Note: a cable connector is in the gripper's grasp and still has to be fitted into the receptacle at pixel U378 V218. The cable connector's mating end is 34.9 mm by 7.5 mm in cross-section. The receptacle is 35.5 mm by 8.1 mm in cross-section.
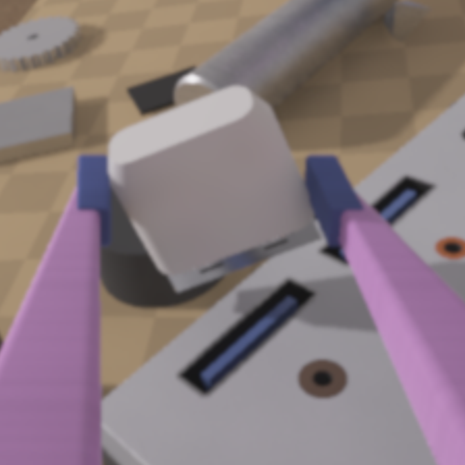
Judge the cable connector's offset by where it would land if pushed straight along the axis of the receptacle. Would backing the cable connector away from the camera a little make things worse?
No
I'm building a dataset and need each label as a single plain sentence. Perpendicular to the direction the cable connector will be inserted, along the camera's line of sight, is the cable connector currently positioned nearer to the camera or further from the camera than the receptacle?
It is positioned nearer to the camera.
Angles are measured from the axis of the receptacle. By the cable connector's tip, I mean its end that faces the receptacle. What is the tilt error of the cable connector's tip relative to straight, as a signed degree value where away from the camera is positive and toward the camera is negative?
+9°
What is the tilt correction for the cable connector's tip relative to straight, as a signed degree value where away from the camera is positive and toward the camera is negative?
-9°
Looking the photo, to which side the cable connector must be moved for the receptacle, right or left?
Right
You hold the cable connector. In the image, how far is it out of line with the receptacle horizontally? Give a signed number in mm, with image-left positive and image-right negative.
+32.0 mm
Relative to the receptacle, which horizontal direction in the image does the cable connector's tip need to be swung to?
Left
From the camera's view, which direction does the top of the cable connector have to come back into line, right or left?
Right
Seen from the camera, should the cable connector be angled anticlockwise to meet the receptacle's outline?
Yes
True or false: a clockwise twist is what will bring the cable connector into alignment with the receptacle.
False
